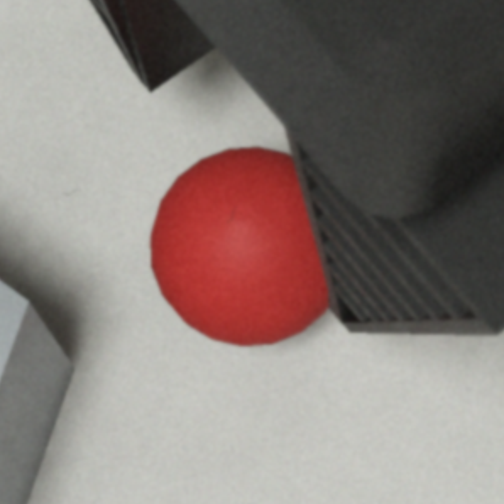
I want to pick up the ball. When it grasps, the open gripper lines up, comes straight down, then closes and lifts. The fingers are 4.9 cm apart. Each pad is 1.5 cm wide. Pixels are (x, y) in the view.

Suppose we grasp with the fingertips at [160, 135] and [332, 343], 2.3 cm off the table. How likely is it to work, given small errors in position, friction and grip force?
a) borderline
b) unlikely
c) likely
a
